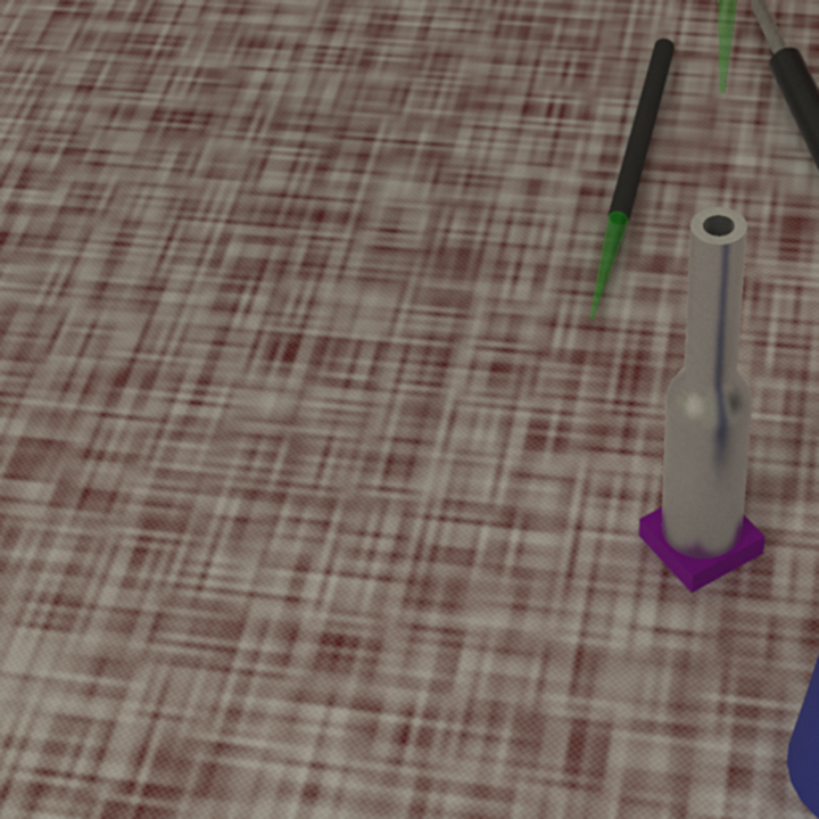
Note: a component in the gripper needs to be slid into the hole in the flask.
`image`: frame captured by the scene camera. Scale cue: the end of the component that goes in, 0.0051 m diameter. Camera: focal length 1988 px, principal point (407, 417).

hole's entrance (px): (718, 225)
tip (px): (722, 91)
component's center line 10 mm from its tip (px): (725, 44)
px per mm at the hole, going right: 5.5
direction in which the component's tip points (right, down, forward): [0.07, 0.68, 0.73]
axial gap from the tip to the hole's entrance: 32 mm

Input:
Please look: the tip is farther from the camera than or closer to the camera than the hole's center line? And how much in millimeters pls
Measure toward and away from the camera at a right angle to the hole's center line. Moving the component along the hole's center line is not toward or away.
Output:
1 mm closer

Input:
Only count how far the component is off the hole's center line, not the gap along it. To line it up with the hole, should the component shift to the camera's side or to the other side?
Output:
the other side

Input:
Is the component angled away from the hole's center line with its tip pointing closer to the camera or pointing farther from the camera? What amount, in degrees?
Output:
0°
